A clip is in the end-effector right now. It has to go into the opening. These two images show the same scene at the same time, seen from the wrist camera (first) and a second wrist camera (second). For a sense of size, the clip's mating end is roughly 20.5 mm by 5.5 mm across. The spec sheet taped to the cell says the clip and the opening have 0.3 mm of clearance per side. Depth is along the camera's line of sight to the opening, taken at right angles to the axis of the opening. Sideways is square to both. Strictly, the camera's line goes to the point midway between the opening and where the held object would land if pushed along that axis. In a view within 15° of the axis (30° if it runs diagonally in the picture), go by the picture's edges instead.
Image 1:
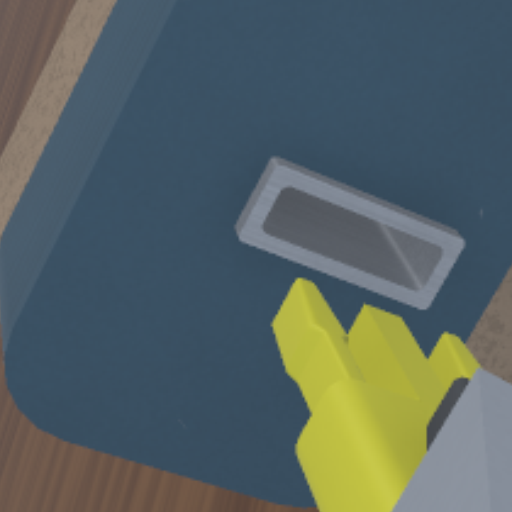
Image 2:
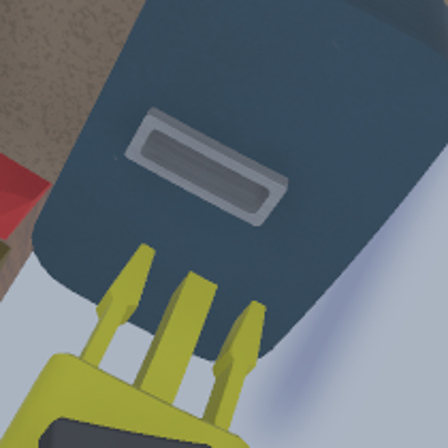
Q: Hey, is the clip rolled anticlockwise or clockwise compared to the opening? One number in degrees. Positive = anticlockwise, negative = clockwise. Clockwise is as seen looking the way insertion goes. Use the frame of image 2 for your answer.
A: 0

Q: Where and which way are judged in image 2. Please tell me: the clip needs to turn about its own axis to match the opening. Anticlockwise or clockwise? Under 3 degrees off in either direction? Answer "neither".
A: neither

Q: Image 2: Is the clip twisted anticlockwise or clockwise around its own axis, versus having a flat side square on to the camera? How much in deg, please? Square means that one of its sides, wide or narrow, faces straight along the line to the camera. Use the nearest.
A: clockwise, 11 degrees

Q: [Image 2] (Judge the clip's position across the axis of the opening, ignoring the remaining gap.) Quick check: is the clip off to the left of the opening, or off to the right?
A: It's off to the right.

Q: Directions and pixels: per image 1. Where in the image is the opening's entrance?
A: (354, 240)

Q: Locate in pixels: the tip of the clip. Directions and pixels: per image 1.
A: (368, 332)

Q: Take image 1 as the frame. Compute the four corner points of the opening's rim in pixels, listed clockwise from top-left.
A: (284, 183), (446, 249), (420, 293), (258, 231)

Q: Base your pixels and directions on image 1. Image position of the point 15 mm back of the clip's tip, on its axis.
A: (413, 413)

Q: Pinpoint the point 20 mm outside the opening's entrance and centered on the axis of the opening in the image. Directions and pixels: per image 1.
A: (404, 327)

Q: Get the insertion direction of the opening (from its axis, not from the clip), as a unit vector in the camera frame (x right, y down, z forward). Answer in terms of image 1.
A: [-0.28, -0.41, 0.87]

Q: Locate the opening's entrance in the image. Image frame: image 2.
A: (204, 172)

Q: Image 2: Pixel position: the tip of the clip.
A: (195, 287)

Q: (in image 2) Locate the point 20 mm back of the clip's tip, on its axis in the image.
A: (148, 401)

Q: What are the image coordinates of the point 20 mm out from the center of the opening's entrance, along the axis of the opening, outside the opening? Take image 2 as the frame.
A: (168, 254)

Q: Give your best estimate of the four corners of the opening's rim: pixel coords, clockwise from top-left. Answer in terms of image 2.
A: (152, 127), (272, 190), (254, 215), (137, 153)

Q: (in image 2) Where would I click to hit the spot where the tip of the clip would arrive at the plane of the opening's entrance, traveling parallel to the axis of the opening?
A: (234, 186)

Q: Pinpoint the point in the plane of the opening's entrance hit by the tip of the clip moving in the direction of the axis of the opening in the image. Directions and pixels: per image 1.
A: (313, 227)
